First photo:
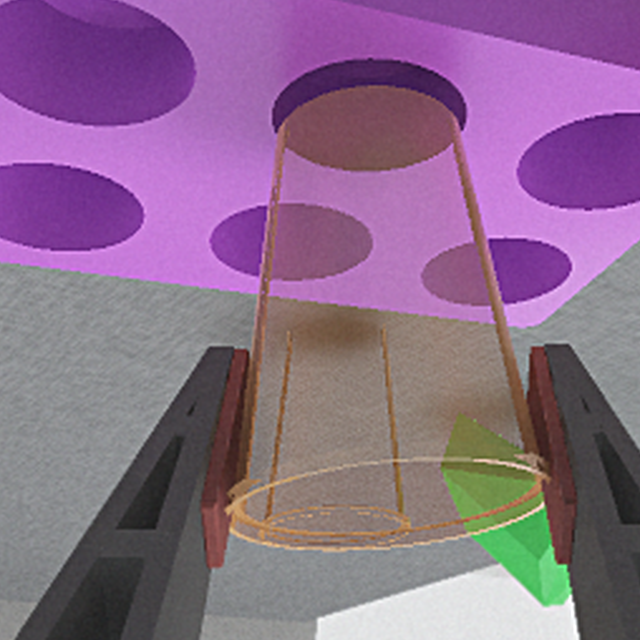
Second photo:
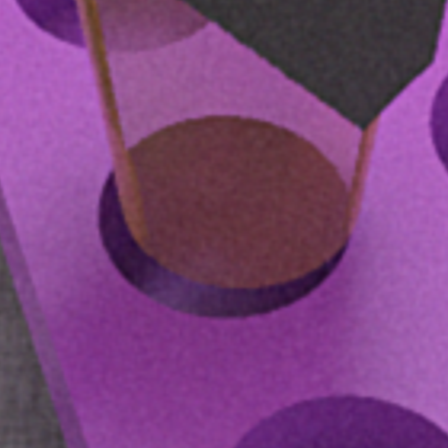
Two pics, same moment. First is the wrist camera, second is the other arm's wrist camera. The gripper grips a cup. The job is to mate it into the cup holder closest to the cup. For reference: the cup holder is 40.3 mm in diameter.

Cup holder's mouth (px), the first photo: (370, 119)
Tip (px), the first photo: (368, 141)
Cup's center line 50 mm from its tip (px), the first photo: (384, 399)
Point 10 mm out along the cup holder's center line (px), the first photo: (370, 161)
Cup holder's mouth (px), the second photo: (225, 212)
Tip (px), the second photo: (241, 191)
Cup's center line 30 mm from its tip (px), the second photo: (241, 53)
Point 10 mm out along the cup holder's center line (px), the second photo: (226, 172)
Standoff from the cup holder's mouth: 3.3 mm
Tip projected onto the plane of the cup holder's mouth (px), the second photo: (240, 204)
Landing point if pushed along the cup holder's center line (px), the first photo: (368, 127)
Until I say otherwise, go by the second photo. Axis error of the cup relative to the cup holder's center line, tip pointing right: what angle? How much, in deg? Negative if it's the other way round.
1
